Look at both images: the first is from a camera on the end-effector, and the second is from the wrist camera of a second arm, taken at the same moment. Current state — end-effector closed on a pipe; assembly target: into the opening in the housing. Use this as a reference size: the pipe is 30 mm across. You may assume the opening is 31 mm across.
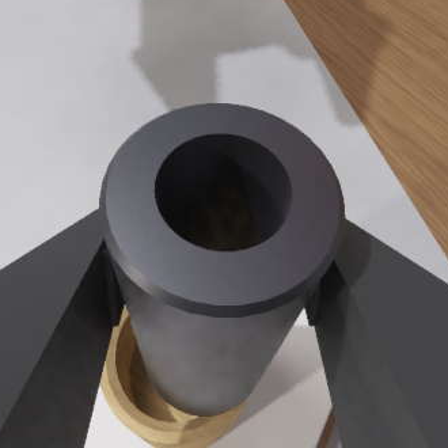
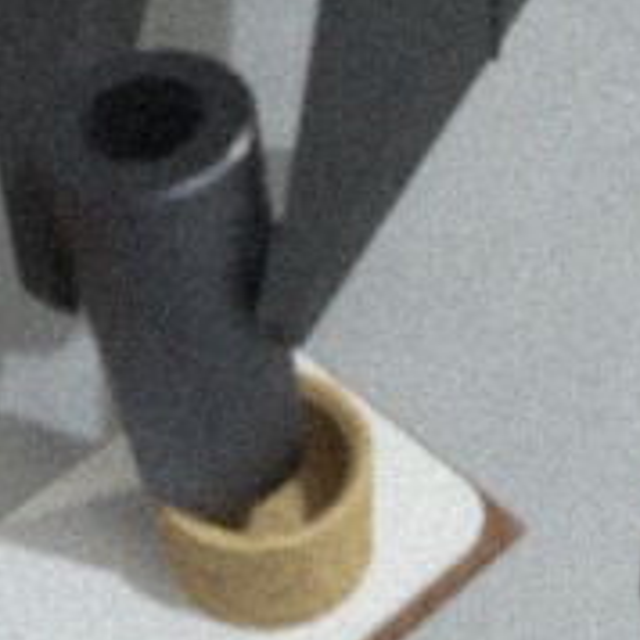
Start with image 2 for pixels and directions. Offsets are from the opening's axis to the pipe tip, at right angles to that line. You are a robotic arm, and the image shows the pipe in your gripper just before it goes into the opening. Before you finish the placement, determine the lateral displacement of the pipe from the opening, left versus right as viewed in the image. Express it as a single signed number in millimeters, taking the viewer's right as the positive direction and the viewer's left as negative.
-6.4 mm
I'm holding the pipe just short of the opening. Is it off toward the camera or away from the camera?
It's off away from the camera.
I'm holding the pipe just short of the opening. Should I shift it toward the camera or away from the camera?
I should shift it toward the camera.
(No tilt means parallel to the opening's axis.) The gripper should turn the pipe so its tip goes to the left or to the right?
So the tip goes to the left.
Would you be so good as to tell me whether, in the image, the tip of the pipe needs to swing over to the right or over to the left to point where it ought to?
It needs to swing 3° over to the left.
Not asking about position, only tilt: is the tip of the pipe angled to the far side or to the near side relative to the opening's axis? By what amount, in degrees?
near side, 1 degree
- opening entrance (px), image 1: [177, 345]
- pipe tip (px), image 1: [205, 342]
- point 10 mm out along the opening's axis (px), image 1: [174, 333]
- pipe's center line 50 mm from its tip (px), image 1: [215, 255]
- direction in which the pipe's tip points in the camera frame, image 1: [-0.05, 0.66, 0.75]
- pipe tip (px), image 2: [220, 443]
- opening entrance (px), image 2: [259, 453]
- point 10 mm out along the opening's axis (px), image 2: [255, 417]
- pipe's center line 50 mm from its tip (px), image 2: [168, 229]
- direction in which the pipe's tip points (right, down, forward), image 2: [0.13, 0.55, 0.83]
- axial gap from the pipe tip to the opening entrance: 1.2 mm
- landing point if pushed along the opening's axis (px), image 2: [220, 447]
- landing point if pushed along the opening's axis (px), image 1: [205, 344]
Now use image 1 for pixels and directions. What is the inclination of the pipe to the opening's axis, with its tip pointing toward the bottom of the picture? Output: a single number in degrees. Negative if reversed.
0
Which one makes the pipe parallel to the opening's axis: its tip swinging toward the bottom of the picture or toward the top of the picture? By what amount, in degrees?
0 degrees
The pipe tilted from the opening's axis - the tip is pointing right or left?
left
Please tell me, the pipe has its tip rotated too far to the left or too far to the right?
Too far to the left.
